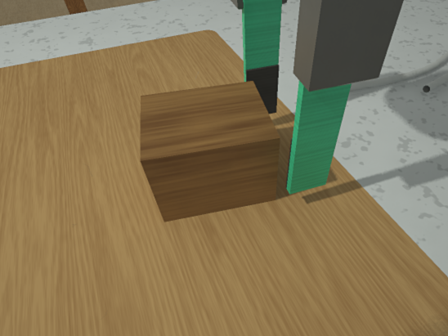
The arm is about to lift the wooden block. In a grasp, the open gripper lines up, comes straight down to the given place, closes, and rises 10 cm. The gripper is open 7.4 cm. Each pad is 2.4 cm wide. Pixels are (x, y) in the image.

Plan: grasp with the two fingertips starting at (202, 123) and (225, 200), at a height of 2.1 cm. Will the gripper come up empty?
No.
